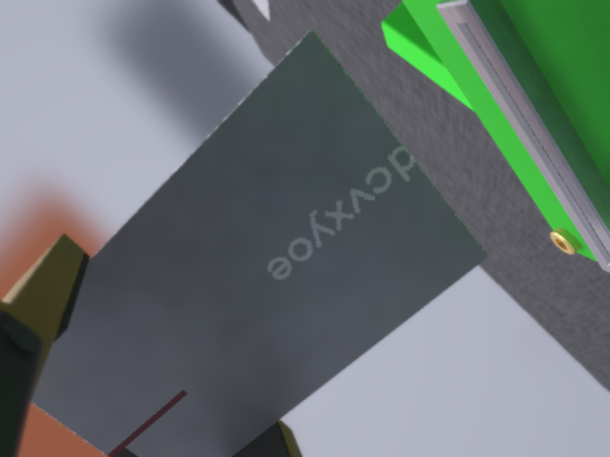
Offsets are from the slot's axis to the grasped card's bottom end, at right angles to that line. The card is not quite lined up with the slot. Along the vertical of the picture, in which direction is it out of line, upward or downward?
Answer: Upward

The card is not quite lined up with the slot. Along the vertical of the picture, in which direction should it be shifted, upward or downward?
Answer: Downward

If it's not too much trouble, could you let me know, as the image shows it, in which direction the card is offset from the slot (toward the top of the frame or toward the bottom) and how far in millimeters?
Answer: Toward the top of the frame, 15.5 mm

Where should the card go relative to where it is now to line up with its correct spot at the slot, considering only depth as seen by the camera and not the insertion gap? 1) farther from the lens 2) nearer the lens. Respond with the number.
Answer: 1

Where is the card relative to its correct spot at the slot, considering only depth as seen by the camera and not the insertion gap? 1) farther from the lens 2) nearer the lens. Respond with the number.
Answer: 2
